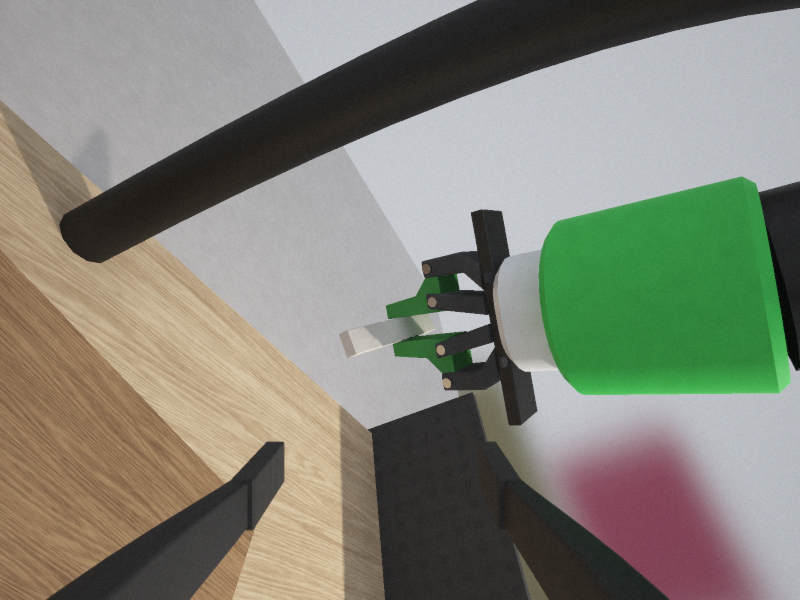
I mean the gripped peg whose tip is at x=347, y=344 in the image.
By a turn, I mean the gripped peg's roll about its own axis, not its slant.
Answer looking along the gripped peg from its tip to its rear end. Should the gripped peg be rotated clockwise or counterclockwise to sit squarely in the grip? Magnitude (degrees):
14° clockwise

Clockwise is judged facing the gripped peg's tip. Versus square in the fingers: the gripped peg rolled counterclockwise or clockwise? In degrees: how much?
14° counterclockwise

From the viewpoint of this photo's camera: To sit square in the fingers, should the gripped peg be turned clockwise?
Yes
